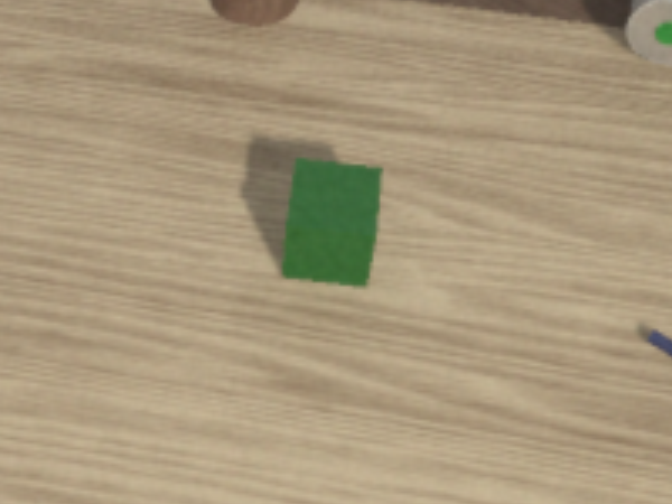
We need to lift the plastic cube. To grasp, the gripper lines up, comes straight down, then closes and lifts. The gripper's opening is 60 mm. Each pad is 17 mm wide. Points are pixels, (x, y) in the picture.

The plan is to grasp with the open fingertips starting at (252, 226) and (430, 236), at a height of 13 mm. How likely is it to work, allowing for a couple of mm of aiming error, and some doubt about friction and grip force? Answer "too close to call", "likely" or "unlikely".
likely
